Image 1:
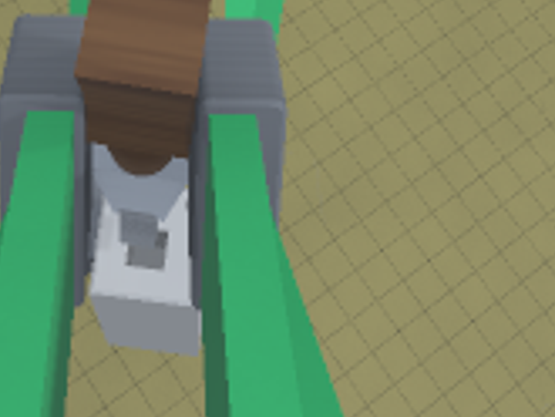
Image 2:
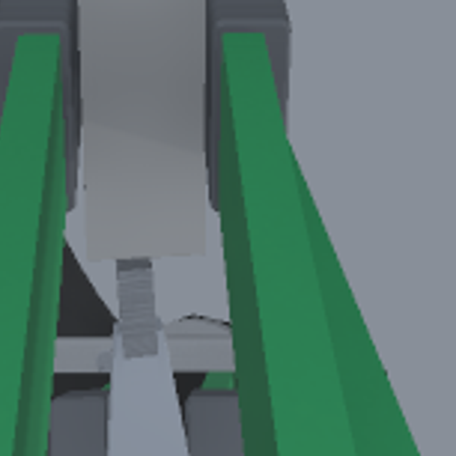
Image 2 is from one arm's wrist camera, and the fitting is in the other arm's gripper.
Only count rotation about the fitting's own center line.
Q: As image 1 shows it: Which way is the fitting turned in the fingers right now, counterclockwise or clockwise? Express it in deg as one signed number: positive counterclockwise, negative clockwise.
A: -9
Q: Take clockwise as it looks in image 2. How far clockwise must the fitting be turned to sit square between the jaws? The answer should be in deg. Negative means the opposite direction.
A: 9
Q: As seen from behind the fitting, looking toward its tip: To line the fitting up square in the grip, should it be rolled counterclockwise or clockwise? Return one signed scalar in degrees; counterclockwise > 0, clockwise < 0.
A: 9
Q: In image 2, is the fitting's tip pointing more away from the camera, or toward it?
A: Toward
